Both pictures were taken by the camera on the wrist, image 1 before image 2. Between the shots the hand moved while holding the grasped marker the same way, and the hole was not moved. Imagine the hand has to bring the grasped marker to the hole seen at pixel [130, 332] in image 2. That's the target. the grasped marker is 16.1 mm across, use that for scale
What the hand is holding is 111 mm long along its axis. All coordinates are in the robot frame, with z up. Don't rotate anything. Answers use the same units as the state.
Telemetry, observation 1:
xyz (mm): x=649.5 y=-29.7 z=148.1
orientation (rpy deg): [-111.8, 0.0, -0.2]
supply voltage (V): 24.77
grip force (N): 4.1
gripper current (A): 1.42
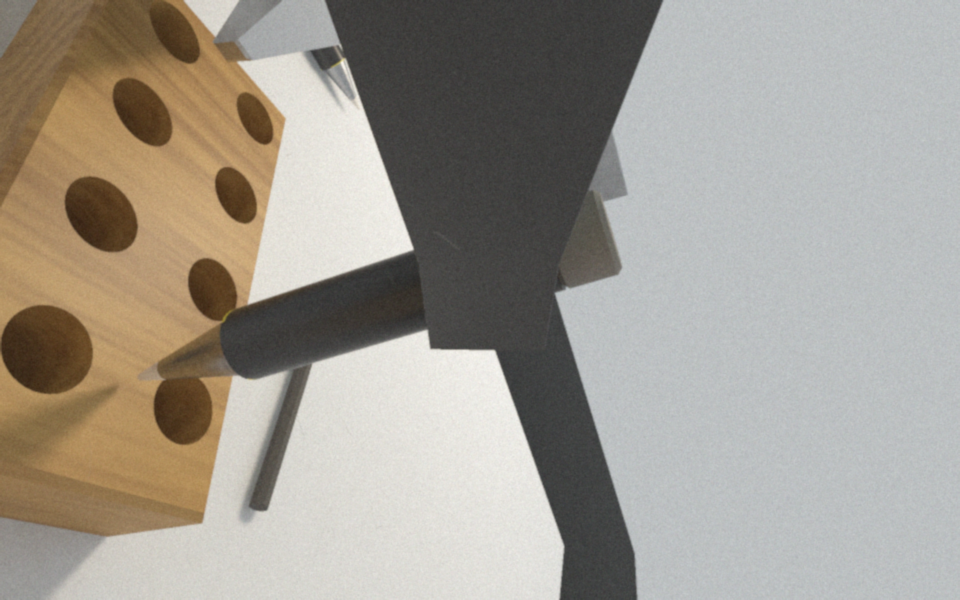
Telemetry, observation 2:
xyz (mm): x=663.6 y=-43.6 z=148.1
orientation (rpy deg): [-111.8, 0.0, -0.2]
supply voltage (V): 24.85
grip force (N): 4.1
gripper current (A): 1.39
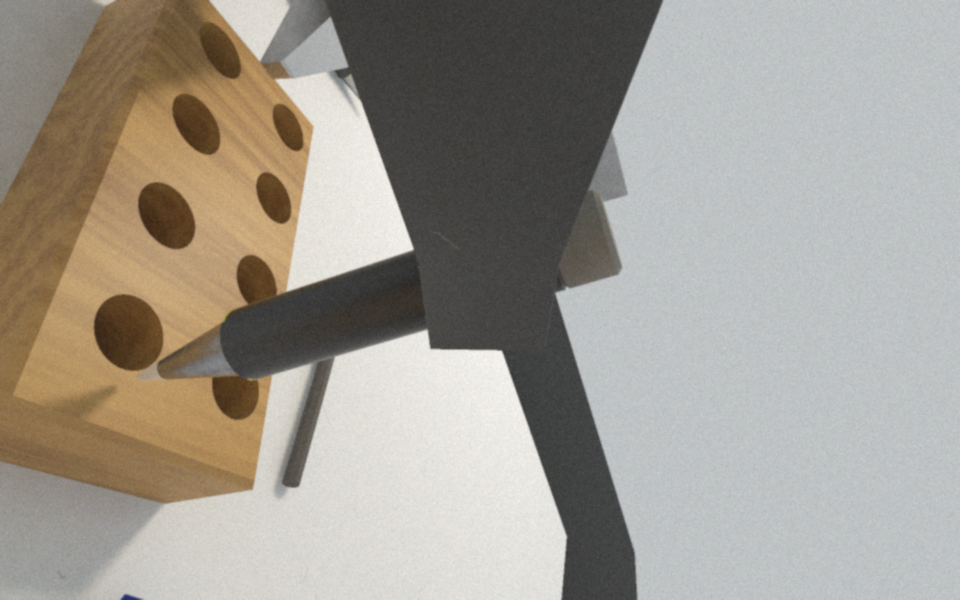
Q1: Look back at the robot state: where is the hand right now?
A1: x=663.6 y=-43.6 z=148.1

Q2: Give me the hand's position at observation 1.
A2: x=649.5 y=-29.7 z=148.1
